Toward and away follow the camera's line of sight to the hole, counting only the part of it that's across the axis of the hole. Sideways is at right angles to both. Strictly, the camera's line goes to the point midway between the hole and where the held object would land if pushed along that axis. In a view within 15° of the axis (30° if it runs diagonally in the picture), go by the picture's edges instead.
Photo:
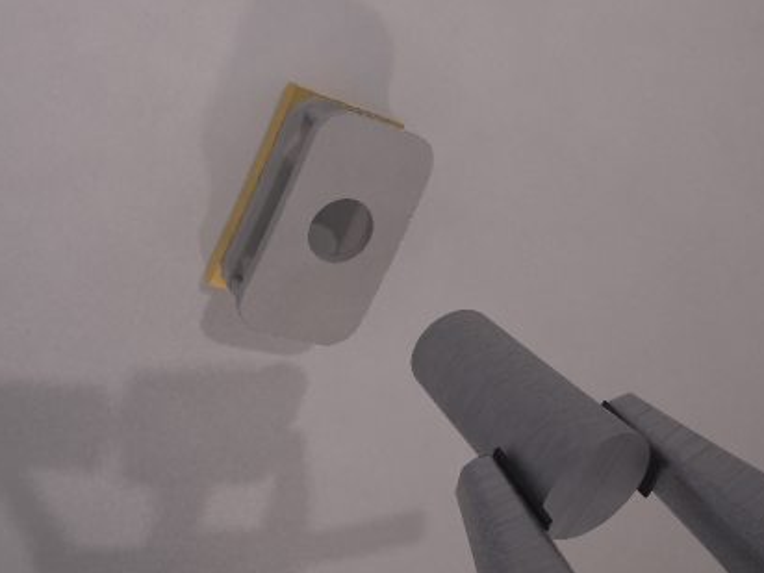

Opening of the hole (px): x=341, y=231
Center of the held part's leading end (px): x=453, y=350
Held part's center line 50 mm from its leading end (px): x=578, y=470
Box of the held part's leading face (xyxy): [411, 309, 494, 389]
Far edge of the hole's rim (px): x=361, y=251
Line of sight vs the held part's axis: 38°
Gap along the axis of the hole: 69.2 mm
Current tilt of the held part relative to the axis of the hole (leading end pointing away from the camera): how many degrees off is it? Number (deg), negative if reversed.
+6
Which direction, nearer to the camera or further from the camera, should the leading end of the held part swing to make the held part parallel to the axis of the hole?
Nearer
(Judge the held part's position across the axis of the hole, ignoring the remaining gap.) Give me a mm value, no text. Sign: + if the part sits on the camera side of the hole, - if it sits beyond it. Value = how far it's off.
-4.0
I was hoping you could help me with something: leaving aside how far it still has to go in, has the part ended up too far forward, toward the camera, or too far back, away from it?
back
